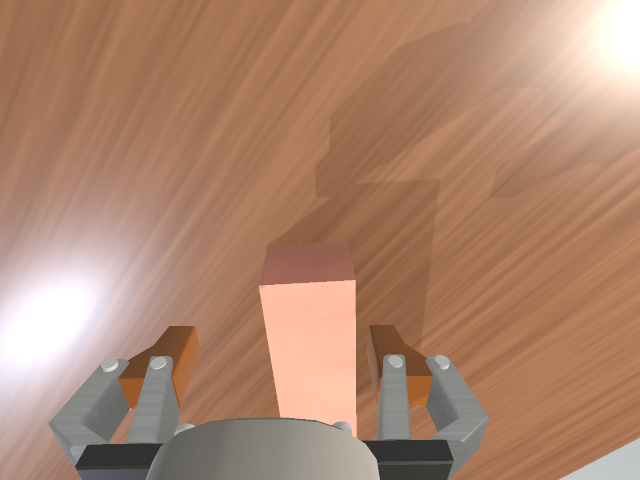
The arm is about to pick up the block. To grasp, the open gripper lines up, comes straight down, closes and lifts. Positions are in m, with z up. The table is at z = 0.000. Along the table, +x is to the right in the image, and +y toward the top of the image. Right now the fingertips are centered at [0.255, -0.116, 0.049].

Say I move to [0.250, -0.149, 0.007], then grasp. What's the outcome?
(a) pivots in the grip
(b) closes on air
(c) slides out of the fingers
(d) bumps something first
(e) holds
d
